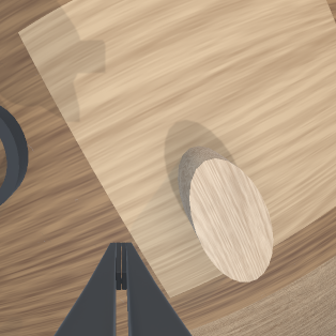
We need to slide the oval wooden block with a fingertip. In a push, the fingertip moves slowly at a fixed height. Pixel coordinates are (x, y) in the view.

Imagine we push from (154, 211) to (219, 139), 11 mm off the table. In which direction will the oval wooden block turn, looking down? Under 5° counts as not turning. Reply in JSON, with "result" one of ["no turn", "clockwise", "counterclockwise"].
{"result": "clockwise"}
